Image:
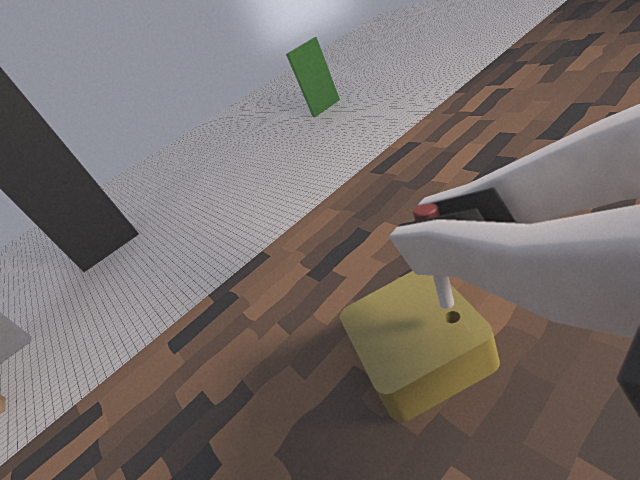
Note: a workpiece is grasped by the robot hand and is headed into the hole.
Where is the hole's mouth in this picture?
(452, 317)

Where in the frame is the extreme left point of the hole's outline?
(444, 319)

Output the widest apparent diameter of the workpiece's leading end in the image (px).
15 px

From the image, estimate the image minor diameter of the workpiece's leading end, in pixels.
9 px

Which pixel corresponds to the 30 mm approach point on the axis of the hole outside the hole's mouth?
(437, 268)

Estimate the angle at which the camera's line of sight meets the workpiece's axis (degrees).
51°

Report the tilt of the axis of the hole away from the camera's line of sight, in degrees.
41°

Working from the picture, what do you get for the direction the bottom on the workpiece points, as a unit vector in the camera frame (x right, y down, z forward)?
[0.31, 0.85, 0.43]

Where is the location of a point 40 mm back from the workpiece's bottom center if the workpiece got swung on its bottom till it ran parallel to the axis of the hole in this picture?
(424, 231)

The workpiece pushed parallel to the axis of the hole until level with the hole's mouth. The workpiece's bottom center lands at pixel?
(451, 318)

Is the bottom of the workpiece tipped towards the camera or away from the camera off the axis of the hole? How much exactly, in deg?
Towards, 8°

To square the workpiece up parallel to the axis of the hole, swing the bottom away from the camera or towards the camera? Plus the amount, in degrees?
Away, 8°

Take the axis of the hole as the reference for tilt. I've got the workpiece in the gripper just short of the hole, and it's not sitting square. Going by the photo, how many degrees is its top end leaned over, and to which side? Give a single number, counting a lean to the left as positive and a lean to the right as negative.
-3°

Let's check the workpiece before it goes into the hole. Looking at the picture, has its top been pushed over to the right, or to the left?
Right

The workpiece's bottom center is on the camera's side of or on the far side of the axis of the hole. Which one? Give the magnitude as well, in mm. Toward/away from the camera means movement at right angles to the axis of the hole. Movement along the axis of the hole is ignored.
Camera's side, 0.6 mm
